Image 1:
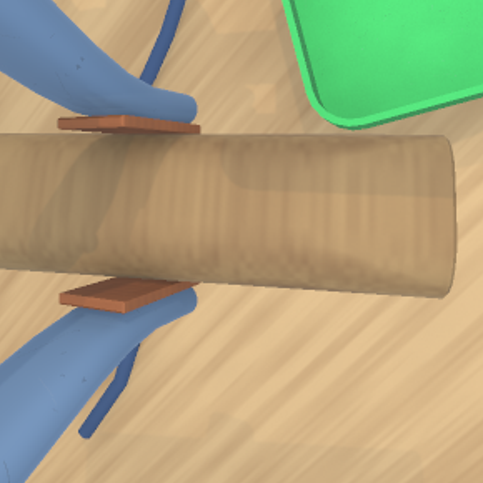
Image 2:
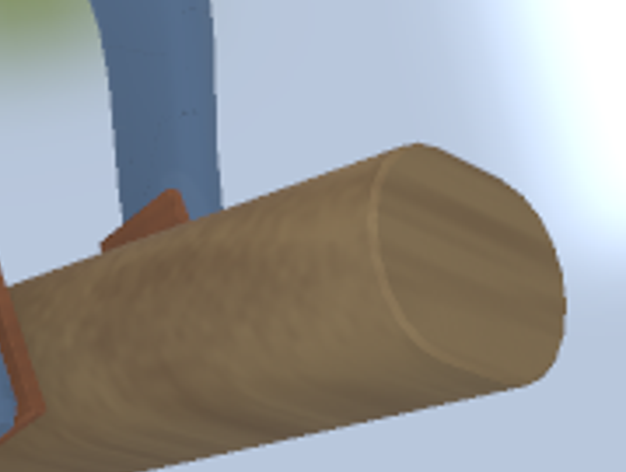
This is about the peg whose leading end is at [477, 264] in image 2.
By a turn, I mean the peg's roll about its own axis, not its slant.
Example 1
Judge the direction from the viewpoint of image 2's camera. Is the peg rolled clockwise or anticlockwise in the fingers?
Clockwise
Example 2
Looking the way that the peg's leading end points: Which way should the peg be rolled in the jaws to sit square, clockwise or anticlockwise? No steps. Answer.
Clockwise
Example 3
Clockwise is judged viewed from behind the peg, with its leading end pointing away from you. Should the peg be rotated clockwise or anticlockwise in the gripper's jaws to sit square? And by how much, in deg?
15° clockwise
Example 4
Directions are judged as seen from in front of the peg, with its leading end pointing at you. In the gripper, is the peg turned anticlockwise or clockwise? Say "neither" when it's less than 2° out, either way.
Clockwise
